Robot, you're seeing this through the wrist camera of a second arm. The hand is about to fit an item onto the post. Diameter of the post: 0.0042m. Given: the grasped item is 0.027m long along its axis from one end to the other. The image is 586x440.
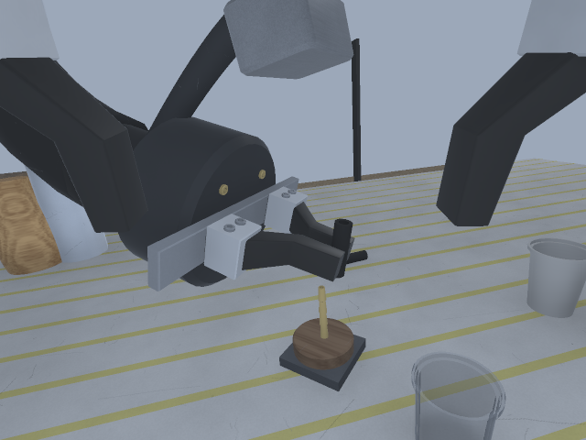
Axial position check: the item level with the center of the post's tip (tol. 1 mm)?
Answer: no
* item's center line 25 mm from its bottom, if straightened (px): (333, 225)
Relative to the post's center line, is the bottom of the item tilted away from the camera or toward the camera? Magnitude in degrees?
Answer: away, 4 degrees
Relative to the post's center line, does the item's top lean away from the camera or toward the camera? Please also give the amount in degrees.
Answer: toward, 4 degrees
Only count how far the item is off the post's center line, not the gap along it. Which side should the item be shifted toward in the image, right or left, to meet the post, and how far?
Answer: Left, 7 mm
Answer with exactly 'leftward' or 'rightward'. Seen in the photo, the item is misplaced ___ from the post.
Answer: rightward
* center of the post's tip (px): (321, 287)
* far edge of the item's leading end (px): (335, 269)
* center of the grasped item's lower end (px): (335, 273)
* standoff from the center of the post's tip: 0.7 cm
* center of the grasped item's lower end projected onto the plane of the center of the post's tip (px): (336, 285)
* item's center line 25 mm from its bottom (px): (343, 226)
